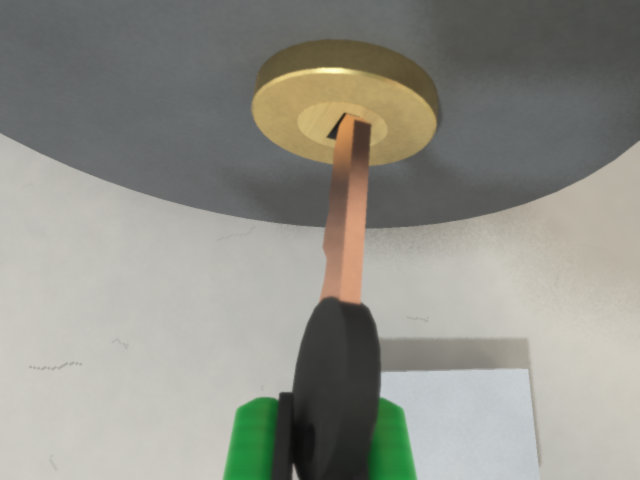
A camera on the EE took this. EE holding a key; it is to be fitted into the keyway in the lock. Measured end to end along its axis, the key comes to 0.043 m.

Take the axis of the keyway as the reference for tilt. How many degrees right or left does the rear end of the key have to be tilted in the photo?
2° left.
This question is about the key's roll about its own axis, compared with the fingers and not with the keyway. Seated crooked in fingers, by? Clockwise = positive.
+18°
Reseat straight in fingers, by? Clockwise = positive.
-18°
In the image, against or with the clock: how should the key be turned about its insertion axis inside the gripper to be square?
against the clock
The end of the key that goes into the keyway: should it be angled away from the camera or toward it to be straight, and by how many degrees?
Toward the camera, 6°
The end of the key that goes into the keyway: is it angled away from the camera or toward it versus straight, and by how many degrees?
Away from the camera, 6°
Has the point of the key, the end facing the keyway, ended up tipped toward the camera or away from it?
Away from it
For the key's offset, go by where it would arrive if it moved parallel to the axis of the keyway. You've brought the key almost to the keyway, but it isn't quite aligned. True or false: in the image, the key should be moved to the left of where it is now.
True
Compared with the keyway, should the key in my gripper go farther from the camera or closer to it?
It should go farther from the camera.
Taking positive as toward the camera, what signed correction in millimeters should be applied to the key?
-14.5 mm
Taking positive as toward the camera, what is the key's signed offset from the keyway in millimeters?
+14.5 mm
